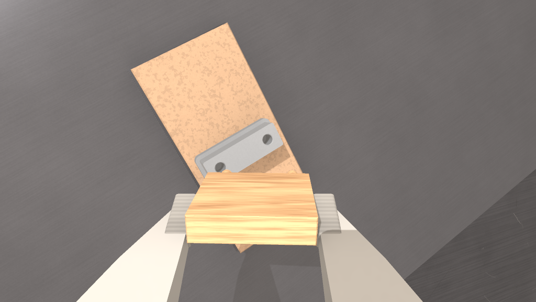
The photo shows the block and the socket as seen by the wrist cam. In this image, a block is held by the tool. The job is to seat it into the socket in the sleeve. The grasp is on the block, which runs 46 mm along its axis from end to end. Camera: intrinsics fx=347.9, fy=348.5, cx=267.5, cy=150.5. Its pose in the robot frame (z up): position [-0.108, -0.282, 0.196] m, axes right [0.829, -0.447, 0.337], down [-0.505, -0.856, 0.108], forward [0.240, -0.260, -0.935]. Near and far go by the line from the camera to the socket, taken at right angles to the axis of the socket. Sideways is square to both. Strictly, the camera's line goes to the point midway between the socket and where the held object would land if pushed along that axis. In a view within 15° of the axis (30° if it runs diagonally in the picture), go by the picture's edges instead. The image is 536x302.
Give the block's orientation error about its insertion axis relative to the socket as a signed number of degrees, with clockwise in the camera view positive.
27°
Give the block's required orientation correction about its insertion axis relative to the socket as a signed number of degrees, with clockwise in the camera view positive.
-27°
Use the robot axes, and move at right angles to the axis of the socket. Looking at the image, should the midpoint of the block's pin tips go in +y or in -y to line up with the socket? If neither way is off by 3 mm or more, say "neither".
+y
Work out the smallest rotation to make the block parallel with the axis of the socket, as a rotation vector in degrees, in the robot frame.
[0, 24, 0]
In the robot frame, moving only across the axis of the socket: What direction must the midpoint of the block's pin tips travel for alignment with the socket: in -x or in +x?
+x
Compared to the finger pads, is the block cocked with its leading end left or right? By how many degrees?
Right, 2°
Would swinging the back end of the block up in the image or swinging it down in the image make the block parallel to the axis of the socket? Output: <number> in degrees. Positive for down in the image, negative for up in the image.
-20
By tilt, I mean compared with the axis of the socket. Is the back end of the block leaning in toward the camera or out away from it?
toward
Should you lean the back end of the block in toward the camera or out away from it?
away
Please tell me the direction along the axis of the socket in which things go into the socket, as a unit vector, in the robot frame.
[0.00, 0.00, -1.00]
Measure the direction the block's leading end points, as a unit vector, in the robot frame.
[0.41, 0.00, -0.91]
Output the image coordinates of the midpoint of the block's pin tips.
(259, 174)
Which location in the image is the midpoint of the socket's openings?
(244, 153)
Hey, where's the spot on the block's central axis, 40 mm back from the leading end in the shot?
(252, 220)
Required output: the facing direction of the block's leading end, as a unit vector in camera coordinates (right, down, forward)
[0.03, -0.31, 0.95]
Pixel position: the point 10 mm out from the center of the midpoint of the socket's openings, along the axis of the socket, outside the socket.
(250, 155)
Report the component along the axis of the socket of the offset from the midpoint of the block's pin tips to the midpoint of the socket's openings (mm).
27.1 mm
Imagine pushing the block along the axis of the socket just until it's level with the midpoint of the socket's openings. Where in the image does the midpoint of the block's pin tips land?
(242, 165)
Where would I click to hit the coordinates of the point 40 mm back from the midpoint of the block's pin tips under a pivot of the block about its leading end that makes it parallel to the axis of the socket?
(298, 196)
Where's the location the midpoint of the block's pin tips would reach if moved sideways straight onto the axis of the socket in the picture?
(261, 160)
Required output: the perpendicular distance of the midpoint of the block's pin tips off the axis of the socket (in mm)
6.1 mm
